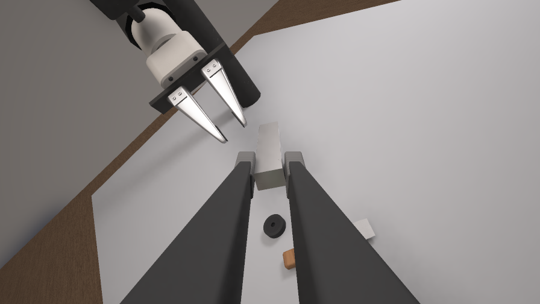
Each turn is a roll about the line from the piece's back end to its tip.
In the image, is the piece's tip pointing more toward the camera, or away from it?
Away

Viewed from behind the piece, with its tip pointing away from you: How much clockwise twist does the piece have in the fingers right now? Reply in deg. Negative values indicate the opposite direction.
-12.5
